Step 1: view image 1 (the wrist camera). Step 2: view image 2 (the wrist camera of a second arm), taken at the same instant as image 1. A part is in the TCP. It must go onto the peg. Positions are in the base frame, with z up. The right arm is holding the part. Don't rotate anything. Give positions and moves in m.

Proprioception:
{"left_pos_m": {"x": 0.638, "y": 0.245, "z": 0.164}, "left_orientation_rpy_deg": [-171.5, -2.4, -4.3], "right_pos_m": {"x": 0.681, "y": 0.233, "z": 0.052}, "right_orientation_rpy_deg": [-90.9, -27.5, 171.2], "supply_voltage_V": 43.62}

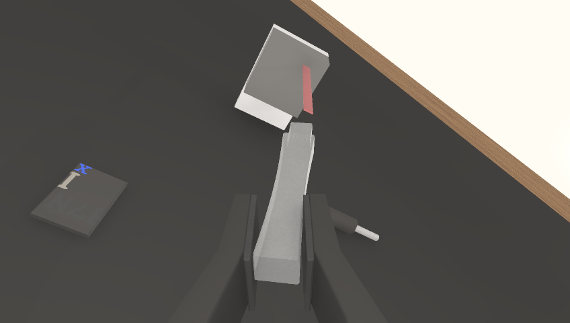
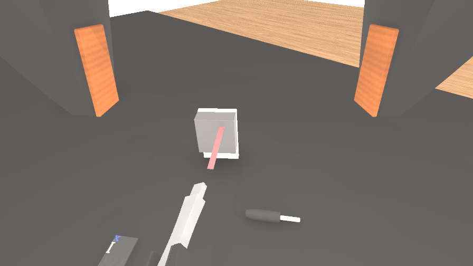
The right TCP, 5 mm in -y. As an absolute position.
{"x": 0.681, "y": 0.228, "z": 0.052}
